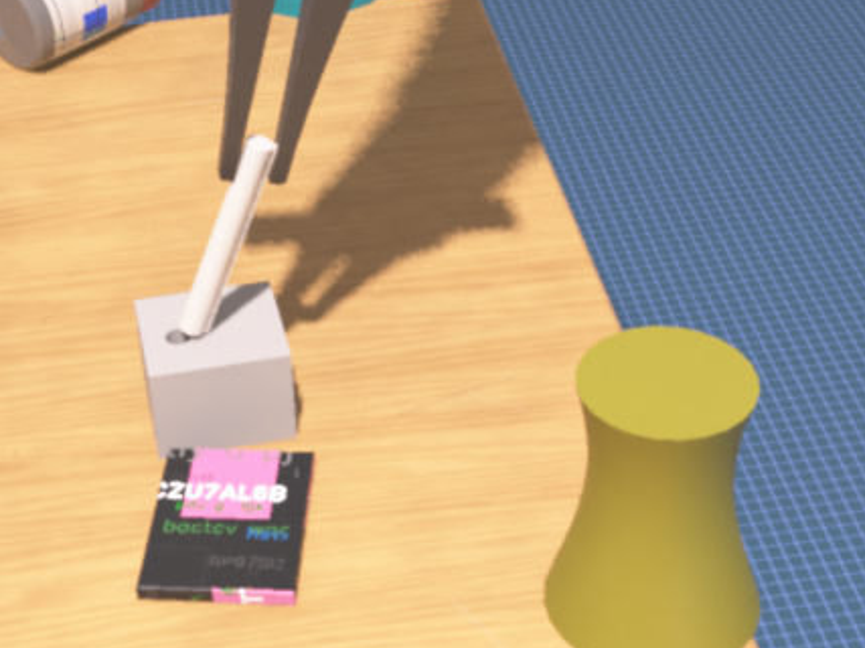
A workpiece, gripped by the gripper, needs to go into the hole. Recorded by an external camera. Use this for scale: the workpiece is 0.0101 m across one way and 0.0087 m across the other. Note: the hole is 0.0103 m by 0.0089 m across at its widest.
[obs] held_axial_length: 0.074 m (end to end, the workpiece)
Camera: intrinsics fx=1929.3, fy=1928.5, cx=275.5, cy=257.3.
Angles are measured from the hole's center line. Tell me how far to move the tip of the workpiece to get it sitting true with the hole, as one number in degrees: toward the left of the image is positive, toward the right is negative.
-22°
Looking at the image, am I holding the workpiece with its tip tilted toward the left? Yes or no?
Yes
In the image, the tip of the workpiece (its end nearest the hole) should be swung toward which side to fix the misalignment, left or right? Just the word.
right
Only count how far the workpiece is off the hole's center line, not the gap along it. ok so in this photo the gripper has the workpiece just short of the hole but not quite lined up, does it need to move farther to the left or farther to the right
farther to the left
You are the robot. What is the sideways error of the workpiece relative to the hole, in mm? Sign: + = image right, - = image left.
+5 mm
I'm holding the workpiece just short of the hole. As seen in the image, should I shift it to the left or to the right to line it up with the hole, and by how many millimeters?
To the left, 5 mm
